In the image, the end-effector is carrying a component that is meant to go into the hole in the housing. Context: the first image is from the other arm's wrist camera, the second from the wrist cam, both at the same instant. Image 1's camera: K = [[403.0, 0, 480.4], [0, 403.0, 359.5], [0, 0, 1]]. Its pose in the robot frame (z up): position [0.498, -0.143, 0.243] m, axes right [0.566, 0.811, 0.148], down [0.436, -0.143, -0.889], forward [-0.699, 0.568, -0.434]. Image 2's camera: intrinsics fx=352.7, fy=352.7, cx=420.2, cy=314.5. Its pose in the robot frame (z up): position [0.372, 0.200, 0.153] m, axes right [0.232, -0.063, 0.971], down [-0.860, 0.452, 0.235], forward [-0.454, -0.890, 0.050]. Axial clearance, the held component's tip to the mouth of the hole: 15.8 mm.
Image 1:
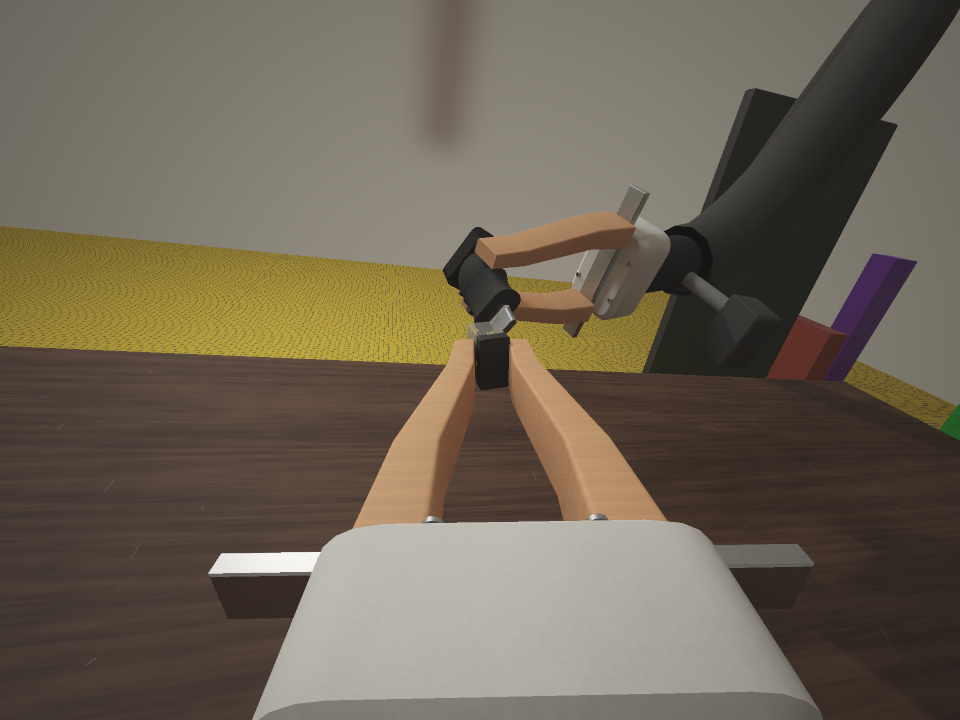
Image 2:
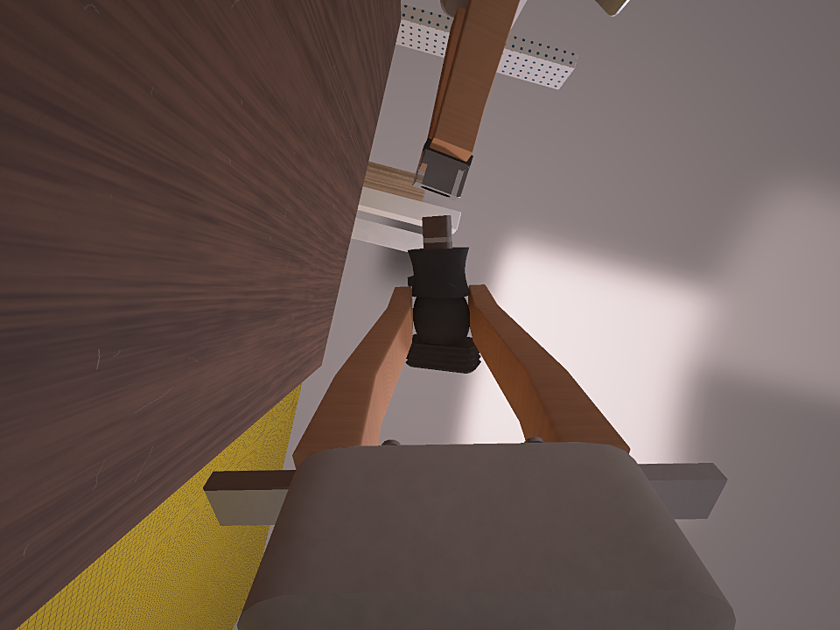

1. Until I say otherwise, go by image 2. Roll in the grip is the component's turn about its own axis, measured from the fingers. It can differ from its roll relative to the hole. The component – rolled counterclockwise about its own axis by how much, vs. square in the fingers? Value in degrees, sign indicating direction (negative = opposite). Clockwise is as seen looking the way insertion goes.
24.3
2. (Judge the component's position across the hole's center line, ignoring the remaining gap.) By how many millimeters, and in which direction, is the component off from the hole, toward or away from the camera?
20.0 mm toward the camera
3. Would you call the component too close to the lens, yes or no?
Yes
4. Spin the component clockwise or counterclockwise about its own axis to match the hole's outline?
clockwise
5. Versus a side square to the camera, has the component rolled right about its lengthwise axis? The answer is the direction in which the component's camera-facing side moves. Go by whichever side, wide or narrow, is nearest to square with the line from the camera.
no
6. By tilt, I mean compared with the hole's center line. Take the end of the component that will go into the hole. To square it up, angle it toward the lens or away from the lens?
Away from the lens
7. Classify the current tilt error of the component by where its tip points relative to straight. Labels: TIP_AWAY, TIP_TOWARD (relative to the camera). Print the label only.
TIP_TOWARD
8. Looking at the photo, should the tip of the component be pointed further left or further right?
It should be pointed further right.
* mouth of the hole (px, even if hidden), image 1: x=481, y=346
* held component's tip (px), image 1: x=506, y=329
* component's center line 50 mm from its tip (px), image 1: x=481, y=281
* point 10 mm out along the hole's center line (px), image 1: x=476, y=339
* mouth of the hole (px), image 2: x=435, y=191
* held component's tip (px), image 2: x=436, y=216
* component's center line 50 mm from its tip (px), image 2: x=440, y=307
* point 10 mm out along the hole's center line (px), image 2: x=430, y=208
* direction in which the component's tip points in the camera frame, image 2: [-0.06, -0.97, -0.23]
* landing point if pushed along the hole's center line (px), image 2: x=445, y=186
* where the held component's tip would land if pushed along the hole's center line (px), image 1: x=516, y=339
